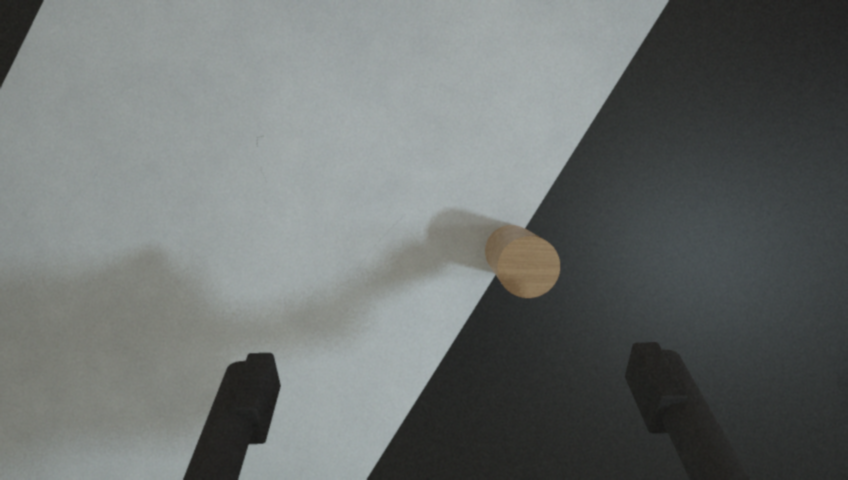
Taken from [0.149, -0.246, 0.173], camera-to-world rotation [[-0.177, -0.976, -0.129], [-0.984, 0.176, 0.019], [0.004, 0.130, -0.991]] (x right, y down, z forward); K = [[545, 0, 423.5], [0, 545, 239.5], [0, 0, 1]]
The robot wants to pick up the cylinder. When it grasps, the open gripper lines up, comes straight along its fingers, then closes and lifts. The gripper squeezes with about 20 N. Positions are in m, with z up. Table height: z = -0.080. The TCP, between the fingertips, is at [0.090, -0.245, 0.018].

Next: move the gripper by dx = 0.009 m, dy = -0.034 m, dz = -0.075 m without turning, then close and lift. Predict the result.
It's held firmly, and lifts cleanly.
